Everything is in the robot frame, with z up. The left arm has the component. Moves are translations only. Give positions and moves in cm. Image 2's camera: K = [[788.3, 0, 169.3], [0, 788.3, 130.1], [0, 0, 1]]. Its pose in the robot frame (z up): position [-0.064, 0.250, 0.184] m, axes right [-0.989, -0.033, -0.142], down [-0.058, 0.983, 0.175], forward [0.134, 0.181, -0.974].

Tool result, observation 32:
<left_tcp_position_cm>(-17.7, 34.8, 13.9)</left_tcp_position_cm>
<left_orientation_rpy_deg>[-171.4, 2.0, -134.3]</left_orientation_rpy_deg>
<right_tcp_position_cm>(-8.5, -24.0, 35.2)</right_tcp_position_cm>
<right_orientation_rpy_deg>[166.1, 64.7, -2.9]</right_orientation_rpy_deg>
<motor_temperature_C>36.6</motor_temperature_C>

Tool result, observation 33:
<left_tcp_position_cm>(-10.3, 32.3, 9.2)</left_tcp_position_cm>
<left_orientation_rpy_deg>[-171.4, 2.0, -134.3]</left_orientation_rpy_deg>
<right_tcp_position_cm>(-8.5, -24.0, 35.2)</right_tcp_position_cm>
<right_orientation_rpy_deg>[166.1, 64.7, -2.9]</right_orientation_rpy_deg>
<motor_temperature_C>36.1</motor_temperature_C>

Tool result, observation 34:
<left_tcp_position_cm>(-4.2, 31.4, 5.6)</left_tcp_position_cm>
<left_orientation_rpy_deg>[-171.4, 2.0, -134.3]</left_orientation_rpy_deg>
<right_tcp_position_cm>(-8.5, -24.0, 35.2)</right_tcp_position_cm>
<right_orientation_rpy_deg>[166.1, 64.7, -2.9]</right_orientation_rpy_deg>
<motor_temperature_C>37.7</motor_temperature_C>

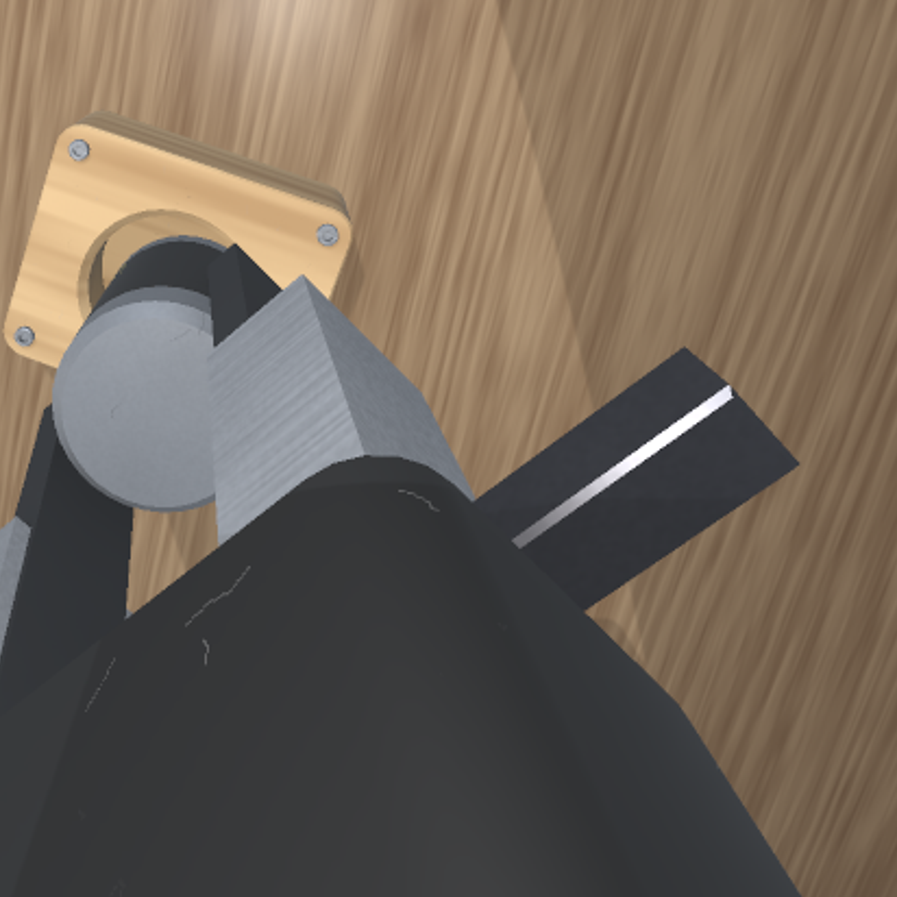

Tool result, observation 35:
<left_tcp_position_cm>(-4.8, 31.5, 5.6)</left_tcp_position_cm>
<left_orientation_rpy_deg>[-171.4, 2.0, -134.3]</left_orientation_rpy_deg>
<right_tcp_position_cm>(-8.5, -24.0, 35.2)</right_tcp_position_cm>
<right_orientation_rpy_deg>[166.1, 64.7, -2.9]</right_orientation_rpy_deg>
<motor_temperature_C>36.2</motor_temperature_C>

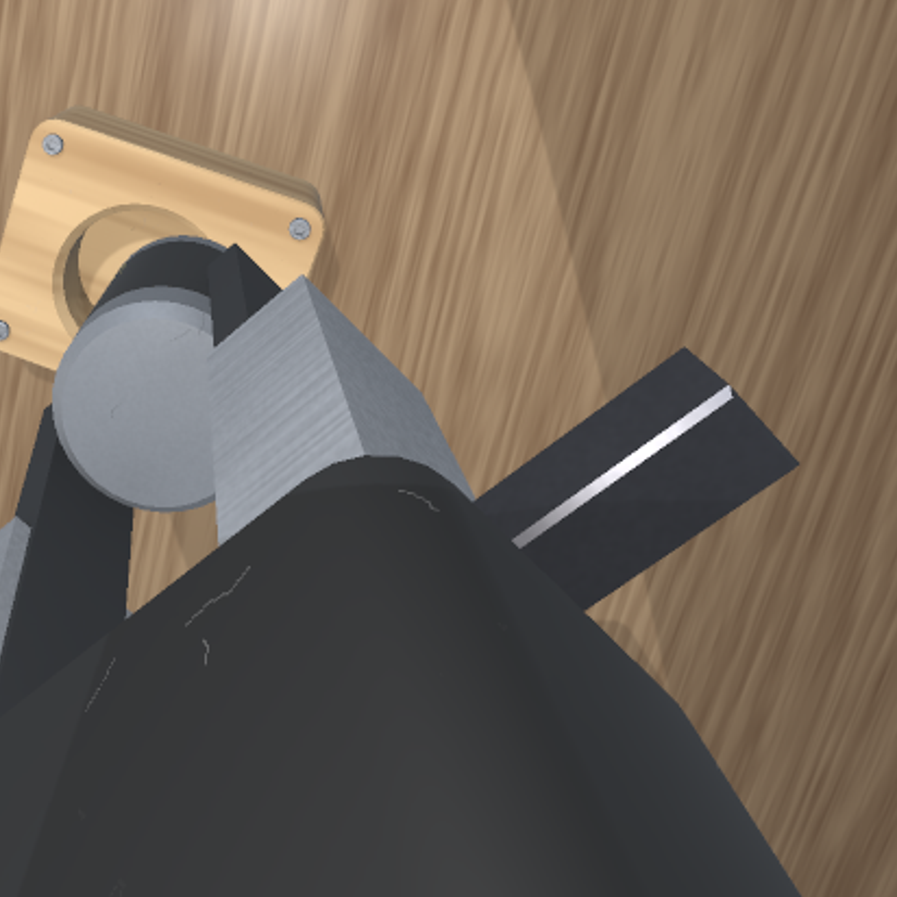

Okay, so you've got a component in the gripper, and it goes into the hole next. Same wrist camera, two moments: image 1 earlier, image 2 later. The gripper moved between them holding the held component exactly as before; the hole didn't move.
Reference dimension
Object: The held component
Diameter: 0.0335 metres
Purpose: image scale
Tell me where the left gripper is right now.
(-4.8, 31.5, 5.6)
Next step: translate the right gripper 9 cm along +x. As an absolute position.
(0.5, -24.0, 35.2)
